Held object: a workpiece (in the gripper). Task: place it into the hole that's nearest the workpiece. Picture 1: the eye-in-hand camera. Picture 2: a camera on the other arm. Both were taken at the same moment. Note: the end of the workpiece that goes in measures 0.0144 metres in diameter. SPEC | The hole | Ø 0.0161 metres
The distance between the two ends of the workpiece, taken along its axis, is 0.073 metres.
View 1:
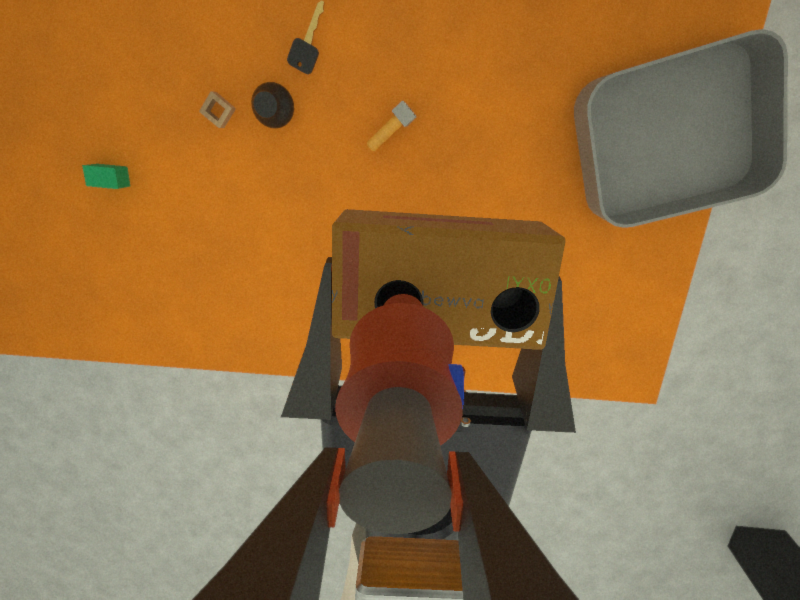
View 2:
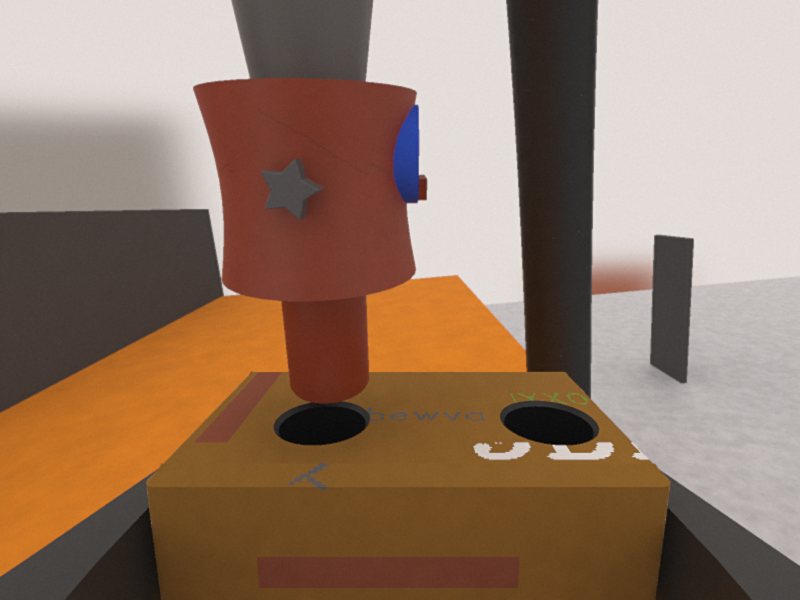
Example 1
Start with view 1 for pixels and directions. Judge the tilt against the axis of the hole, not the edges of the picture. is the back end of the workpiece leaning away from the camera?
yes

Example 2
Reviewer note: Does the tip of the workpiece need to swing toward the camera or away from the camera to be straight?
The tip needs to swing 8° away from the camera.

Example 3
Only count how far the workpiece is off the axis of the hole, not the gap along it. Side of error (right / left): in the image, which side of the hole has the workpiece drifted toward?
Right

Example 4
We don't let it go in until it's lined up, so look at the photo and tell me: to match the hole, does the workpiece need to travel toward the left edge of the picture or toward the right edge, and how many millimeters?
Toward the left edge, 2 mm
